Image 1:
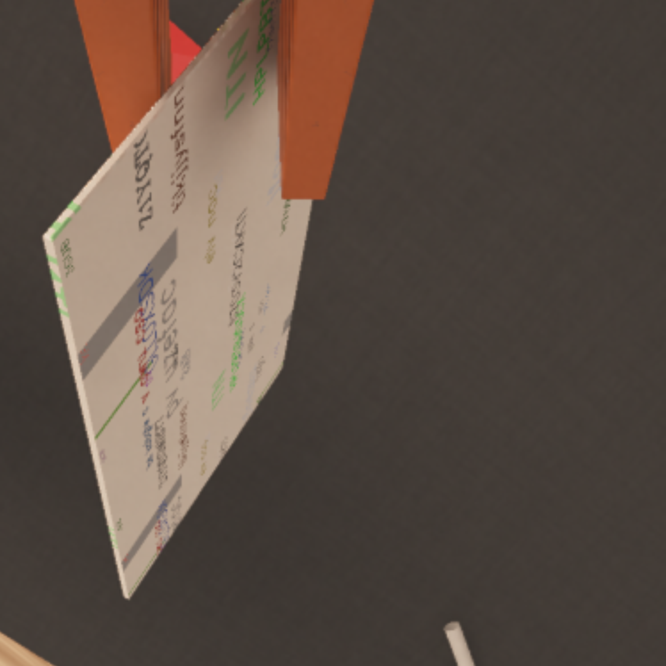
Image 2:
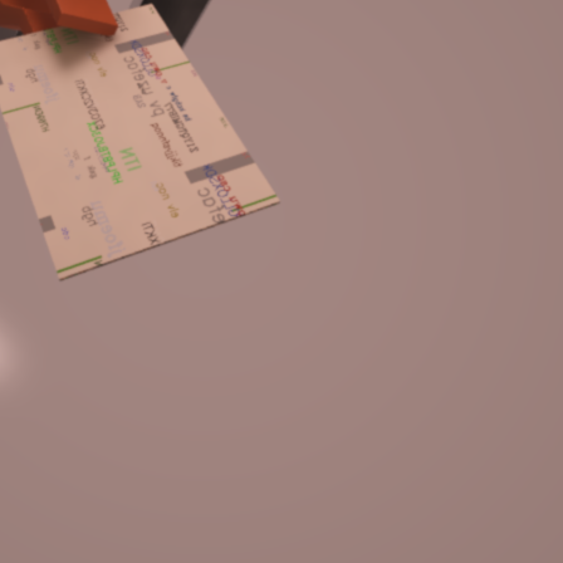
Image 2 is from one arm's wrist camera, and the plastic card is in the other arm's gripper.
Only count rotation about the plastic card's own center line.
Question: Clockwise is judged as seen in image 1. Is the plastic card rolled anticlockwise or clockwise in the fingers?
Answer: clockwise

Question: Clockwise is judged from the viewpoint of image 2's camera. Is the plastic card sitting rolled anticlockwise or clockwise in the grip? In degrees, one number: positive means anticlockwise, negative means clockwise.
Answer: +30

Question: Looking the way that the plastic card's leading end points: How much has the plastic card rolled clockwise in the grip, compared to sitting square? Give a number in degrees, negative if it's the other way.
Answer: +30
